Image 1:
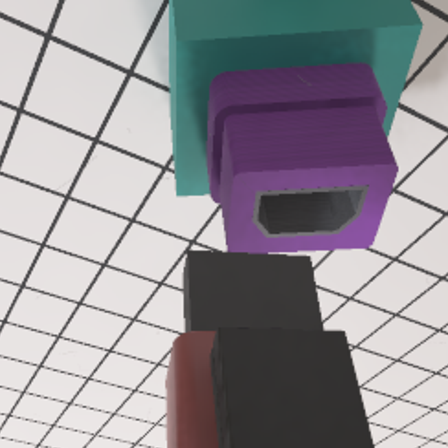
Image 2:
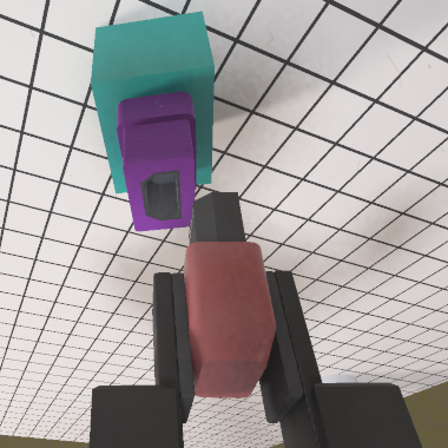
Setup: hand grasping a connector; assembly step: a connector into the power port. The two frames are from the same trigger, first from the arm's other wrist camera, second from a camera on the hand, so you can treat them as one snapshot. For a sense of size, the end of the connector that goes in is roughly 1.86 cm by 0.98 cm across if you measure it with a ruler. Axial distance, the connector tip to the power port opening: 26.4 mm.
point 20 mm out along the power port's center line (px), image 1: [325, 289]
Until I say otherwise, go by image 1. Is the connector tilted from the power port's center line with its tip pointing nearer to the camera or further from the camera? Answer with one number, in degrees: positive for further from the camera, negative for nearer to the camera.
-1.5
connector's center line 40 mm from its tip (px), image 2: [227, 372]
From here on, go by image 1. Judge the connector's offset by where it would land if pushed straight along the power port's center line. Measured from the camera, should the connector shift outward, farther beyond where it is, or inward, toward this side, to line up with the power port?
Outward
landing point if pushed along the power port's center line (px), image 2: [200, 151]
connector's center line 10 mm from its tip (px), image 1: [247, 324]
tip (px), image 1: [242, 273]
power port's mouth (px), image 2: [161, 197]
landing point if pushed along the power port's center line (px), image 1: [226, 166]
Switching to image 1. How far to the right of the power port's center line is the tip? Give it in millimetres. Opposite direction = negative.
-12.5
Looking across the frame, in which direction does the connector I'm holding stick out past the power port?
To the left.
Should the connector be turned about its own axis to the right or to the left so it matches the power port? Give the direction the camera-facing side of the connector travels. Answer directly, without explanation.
left
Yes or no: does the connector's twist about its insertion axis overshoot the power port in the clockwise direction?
Yes
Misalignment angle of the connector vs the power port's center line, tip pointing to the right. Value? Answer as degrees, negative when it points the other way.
1.9
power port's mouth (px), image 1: [307, 212]
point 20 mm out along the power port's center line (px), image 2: [164, 246]
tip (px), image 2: [210, 220]
